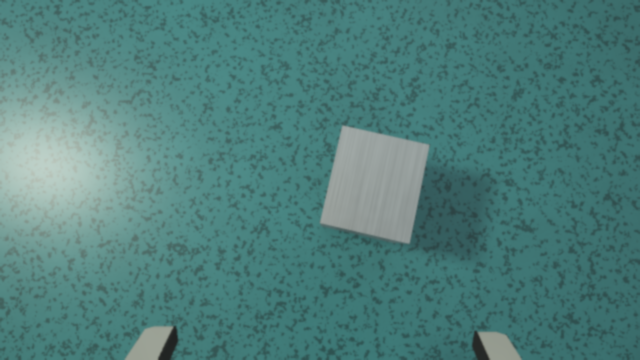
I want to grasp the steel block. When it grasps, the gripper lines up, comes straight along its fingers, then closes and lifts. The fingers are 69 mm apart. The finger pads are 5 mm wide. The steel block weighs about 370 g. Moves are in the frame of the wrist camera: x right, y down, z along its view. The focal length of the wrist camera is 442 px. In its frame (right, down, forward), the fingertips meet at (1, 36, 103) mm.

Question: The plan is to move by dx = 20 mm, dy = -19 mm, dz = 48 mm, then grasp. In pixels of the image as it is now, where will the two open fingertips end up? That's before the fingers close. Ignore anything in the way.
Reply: (279, 228) and (482, 231)

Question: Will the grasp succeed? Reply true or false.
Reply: false

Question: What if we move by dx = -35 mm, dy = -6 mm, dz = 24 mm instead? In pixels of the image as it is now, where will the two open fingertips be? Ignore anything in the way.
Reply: (84, 284) and (323, 287)

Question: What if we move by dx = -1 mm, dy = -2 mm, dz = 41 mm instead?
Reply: (215, 282) and (426, 286)
